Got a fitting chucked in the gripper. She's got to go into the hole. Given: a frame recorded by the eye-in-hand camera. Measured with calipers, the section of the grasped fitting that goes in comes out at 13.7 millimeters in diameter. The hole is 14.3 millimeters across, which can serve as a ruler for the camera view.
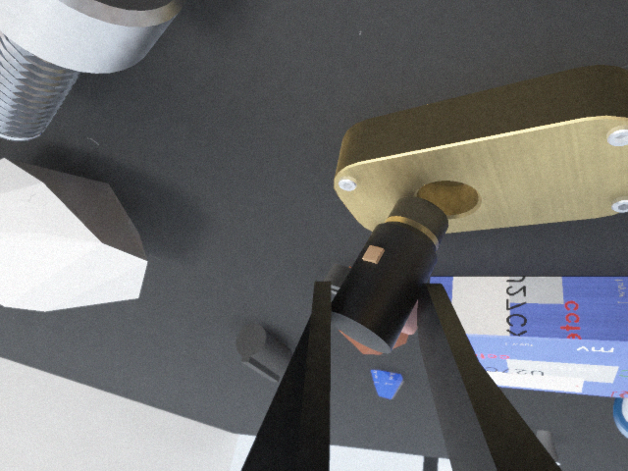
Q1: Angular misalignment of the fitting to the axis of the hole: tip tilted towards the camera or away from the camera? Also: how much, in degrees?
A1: 3° towards
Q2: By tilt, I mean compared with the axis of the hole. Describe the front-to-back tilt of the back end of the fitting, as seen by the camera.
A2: Leaning away from the camera
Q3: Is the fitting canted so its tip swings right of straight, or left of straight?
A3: Right
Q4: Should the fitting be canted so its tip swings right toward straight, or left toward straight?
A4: Left
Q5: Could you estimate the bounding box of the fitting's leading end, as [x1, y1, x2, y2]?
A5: [398, 196, 448, 229]
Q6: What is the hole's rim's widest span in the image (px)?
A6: 62
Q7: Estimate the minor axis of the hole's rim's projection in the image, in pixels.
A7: 35
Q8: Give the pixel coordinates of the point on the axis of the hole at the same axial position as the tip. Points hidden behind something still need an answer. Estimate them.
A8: (446, 209)
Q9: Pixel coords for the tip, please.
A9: (422, 213)
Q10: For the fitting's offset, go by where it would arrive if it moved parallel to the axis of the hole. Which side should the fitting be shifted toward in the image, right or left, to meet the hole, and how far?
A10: Right, 5.3 mm
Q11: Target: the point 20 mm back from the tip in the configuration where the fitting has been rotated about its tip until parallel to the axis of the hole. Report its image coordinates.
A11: (415, 288)
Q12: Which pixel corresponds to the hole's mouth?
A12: (446, 200)
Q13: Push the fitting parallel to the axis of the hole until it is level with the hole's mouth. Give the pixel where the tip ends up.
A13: (423, 205)
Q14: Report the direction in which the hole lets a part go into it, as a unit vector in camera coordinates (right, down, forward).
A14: [0.19, -0.85, 0.49]
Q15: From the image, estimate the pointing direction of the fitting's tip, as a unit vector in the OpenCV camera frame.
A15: [0.50, -0.80, 0.34]
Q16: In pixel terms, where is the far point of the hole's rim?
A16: (444, 217)
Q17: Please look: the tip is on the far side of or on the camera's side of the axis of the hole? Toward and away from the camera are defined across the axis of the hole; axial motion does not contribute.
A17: far side
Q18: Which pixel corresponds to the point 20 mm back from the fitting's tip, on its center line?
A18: (385, 282)
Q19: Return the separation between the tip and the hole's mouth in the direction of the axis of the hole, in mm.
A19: 2.4
